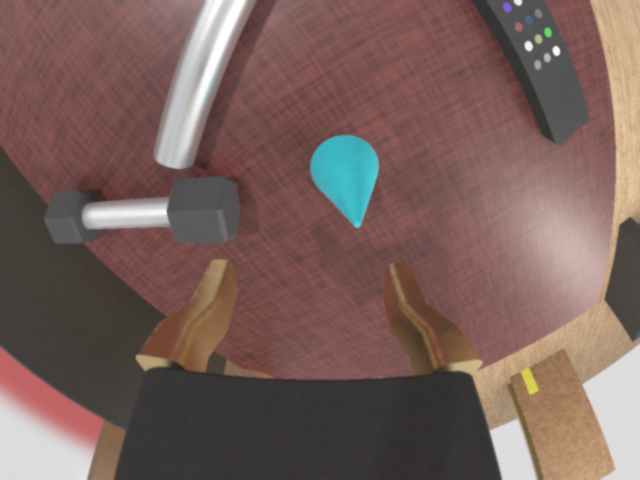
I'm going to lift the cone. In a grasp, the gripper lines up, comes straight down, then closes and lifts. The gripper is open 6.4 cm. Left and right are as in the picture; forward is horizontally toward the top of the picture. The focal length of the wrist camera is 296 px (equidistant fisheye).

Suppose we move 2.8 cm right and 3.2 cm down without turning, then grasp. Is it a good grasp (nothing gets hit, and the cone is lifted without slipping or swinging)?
No

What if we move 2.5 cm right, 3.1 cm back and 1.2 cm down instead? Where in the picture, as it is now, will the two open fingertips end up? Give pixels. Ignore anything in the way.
[297, 305] and [416, 304]

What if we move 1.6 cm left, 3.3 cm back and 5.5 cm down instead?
[238, 255] and [338, 257]

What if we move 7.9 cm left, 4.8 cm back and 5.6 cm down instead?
[161, 270] and [243, 274]

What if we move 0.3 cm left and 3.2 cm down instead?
[242, 234] and [367, 236]
